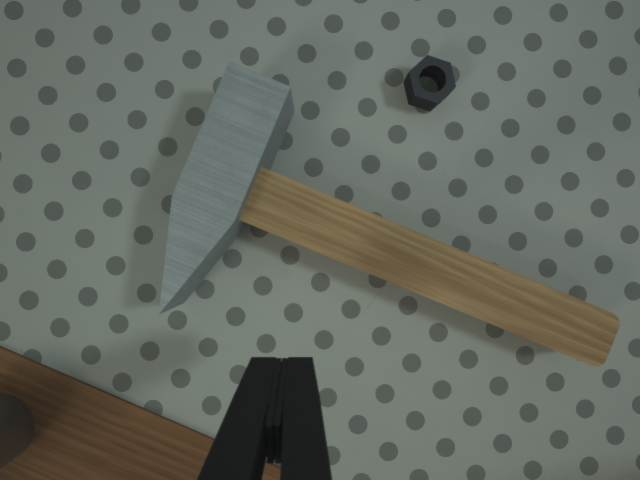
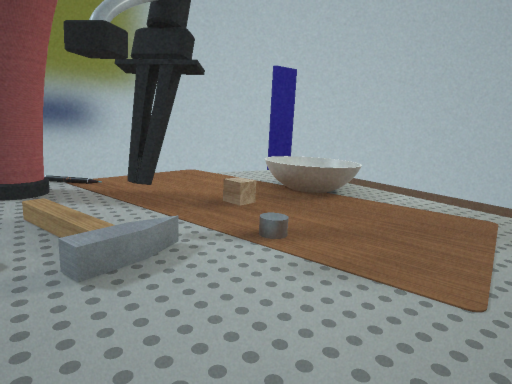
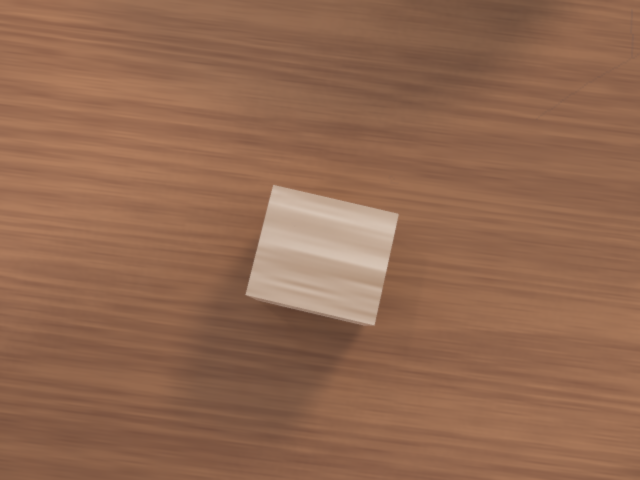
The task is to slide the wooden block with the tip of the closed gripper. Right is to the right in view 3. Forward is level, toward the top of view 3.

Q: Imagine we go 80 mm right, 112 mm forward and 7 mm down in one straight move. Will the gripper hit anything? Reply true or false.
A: false
